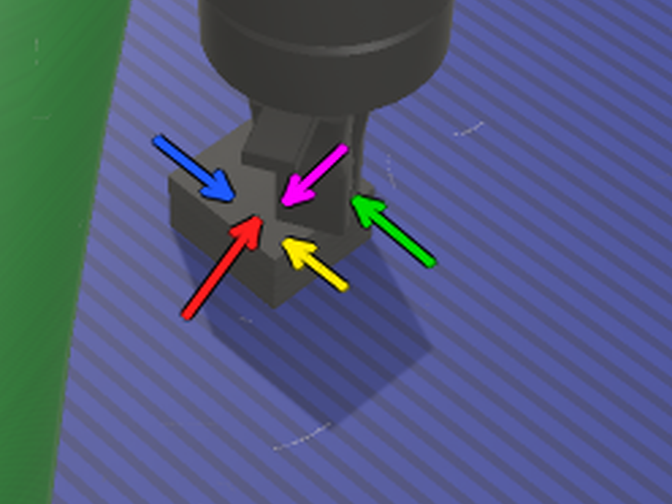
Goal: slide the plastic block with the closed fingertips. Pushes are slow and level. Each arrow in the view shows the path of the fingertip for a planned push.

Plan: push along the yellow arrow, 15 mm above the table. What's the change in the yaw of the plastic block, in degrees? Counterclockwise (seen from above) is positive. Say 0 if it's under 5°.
-11
